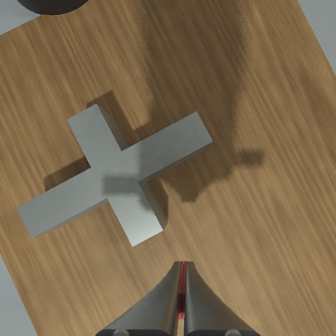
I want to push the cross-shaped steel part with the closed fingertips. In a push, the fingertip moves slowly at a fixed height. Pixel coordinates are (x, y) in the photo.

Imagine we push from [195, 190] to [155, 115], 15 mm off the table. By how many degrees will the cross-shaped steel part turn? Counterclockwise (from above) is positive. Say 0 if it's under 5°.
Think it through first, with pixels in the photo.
In the photo, it goes mostly up.
The center of mass is at [121, 175].
The push's line passes right of the center of mass.
Pushing up, right of the center of mass, turns it counterclockwise.
Answer: 36
